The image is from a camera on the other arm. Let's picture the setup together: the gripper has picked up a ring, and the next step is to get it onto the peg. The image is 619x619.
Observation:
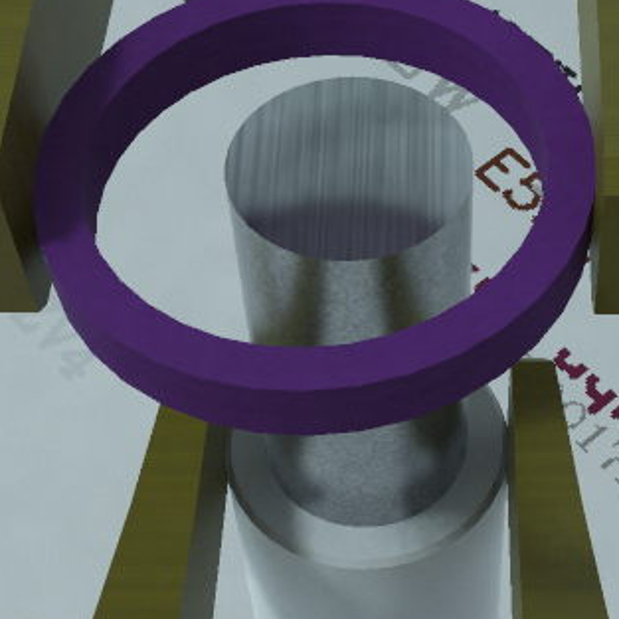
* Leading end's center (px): [320, 212]
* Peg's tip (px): [349, 164]
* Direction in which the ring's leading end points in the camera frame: [0.02, 0.60, 0.80]
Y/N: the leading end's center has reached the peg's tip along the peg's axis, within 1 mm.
No
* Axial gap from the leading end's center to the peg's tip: 9 mm
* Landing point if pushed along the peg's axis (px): [328, 296]
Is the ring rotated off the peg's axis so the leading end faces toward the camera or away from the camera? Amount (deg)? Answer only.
0°
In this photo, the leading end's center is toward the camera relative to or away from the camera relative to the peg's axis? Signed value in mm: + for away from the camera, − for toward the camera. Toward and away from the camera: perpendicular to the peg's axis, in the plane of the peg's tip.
-12
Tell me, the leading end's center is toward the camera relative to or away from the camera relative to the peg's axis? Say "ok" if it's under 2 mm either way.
Toward
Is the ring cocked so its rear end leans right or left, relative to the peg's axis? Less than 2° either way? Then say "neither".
neither
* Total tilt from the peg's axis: 1°
